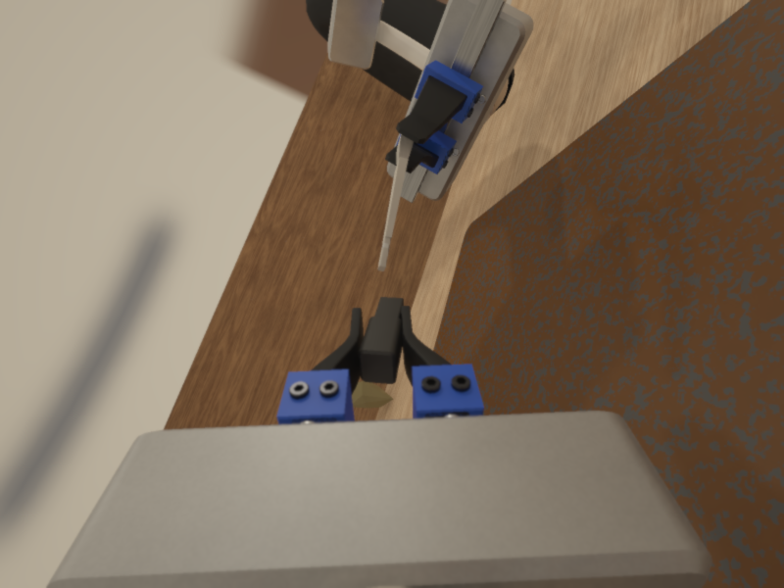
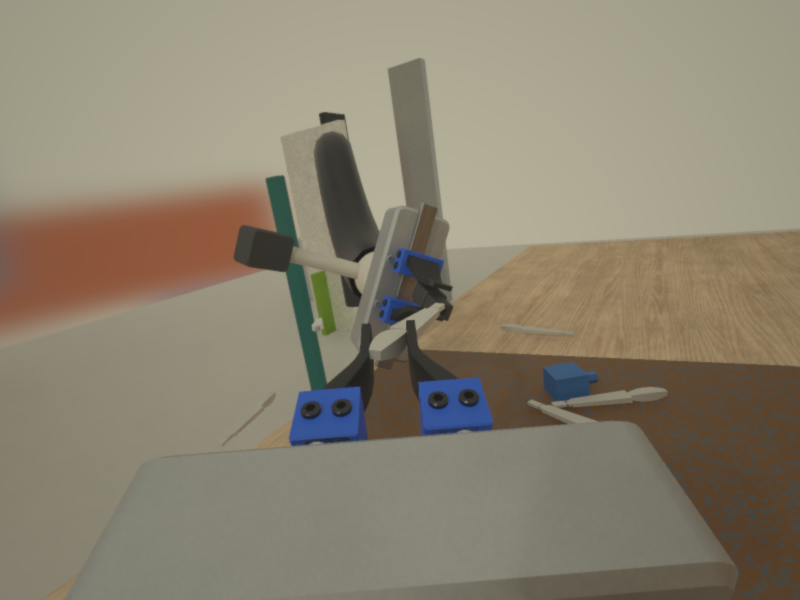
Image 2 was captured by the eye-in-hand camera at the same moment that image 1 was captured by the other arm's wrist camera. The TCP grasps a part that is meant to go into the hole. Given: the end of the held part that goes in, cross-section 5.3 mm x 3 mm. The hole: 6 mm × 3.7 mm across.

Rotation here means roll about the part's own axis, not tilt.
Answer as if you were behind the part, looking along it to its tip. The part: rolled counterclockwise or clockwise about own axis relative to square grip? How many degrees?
Clockwise, 5°

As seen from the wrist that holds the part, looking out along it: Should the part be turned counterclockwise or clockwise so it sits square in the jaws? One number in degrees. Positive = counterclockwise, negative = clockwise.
5

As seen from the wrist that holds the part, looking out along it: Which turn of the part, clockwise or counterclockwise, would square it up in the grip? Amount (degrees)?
Counterclockwise, 5°
